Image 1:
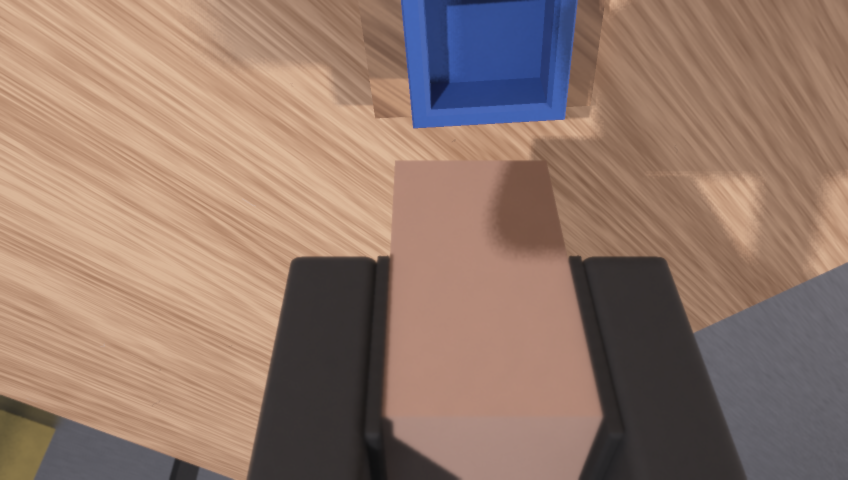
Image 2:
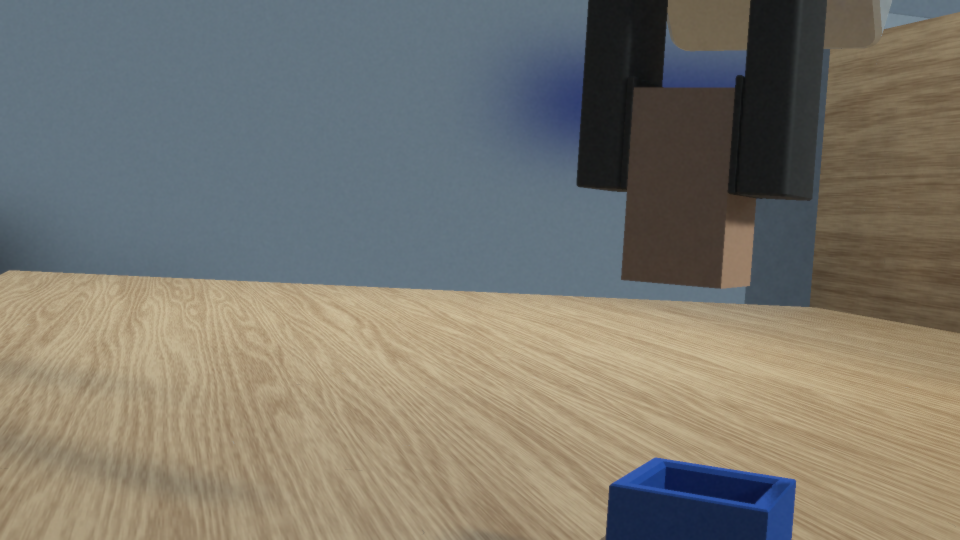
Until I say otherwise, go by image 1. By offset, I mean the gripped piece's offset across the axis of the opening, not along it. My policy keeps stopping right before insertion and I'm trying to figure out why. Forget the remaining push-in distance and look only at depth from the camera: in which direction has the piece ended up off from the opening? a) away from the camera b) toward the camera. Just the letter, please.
a
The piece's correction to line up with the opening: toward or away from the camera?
Toward
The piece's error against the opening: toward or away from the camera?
Away
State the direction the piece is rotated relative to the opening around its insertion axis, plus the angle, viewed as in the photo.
clockwise, 4°
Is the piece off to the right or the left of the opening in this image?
The left
